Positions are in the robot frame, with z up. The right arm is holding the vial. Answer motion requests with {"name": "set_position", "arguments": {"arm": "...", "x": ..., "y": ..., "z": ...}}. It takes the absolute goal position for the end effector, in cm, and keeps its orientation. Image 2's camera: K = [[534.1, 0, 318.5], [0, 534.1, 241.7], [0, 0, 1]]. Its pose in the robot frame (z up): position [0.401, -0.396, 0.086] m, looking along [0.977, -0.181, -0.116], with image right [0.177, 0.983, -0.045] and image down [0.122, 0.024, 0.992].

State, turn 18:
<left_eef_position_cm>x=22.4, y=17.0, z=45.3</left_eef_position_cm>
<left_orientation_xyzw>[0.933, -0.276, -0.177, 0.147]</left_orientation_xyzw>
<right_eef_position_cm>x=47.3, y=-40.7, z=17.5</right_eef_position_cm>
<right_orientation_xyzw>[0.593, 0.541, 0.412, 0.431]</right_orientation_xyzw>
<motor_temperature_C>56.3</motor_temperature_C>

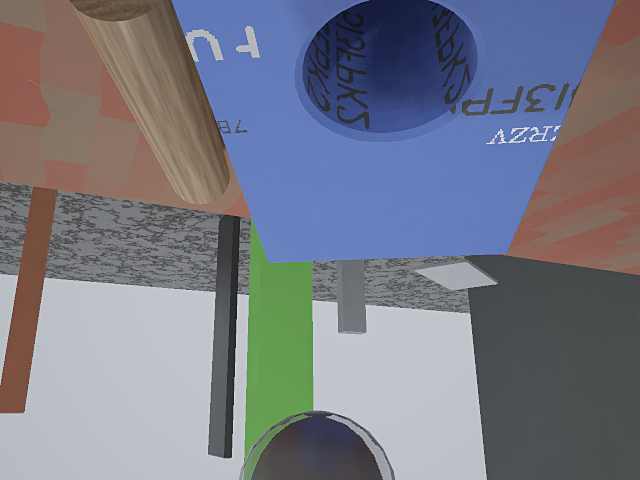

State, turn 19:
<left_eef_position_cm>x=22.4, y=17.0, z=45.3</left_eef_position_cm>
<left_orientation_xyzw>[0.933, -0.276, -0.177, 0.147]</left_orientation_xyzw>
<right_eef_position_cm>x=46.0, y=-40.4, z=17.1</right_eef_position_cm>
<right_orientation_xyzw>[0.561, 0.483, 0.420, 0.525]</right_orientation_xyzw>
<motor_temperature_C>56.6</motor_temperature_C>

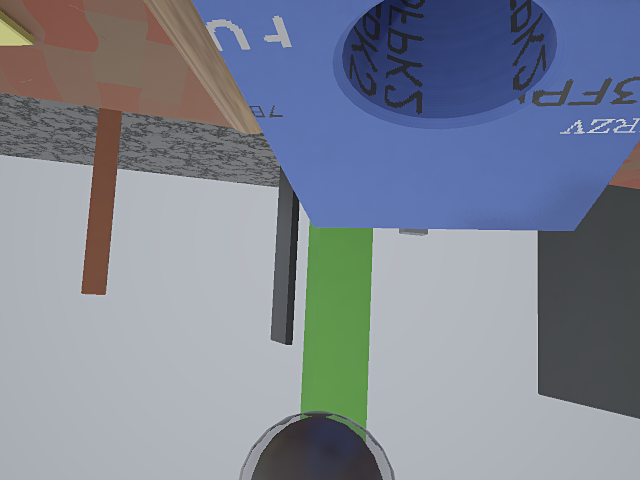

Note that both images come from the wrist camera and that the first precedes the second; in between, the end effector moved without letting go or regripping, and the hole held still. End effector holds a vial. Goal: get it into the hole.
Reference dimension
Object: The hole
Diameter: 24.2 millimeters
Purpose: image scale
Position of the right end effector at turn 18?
x=47.3, y=-40.7, z=17.5
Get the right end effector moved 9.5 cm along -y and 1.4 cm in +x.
{"name": "set_position", "arguments": {"arm": "right", "x": 47.4, "y": -49.9, "z": 17.1}}
